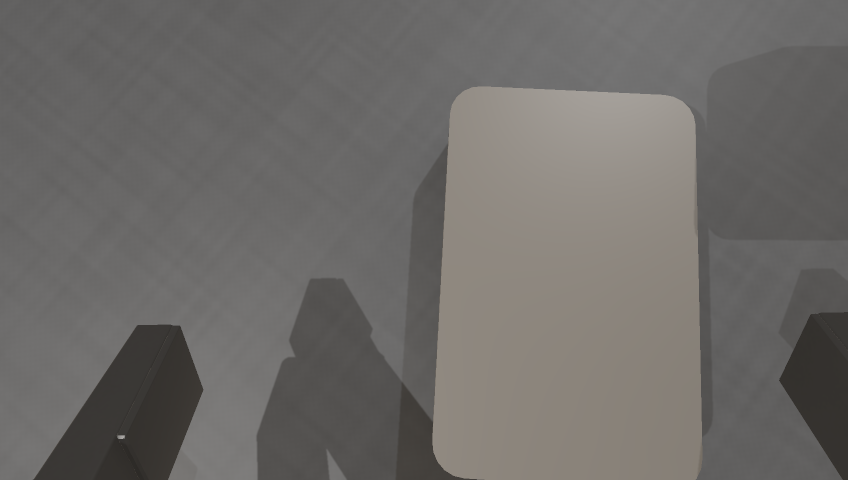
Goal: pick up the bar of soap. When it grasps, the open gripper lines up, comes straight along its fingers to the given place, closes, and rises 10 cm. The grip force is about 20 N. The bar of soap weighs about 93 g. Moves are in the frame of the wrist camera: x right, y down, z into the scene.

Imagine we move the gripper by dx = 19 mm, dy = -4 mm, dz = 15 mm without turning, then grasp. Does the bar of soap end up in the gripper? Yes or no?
Yes

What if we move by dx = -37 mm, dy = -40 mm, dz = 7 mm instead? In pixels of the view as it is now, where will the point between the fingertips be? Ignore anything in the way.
(296, 142)
